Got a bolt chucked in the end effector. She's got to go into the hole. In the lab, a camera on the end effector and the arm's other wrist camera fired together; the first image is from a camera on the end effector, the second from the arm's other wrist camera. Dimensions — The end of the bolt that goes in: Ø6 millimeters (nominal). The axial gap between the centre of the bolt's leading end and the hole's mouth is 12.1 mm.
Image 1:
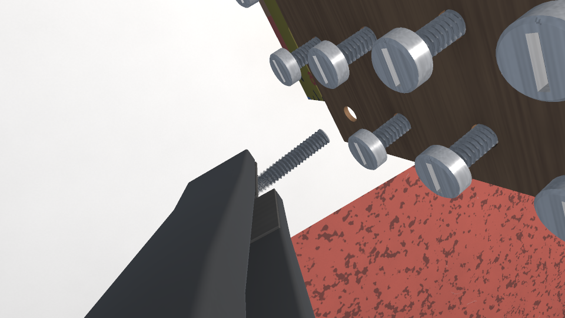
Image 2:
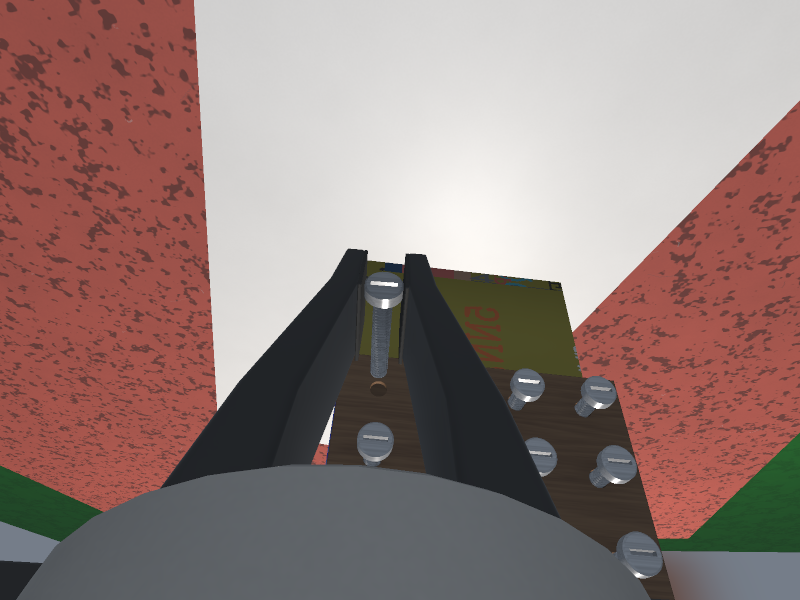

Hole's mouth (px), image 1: (350, 114)
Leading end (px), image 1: (324, 135)
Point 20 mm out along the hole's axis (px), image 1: (305, 146)
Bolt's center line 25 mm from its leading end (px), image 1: (266, 179)
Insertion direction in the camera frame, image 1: [0.79, -0.57, 0.23]
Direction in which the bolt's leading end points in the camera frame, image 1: [0.79, -0.59, 0.14]
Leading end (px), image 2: (378, 371)
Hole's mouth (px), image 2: (378, 388)
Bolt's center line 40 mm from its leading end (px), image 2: (383, 291)
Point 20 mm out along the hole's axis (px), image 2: (383, 360)
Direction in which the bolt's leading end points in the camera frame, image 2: [-0.07, 0.69, 0.72]
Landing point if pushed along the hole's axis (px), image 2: (376, 388)
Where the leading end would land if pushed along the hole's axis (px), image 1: (351, 116)

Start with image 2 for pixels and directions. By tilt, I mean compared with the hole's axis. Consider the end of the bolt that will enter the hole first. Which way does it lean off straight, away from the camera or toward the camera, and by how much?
Toward the camera, 4°

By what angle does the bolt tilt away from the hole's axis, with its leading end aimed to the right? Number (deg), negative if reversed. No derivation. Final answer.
3

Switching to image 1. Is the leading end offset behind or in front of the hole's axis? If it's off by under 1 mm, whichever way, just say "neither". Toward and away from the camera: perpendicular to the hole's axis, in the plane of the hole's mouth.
neither

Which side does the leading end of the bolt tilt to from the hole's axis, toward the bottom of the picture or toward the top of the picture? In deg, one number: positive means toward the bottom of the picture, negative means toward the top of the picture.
-1
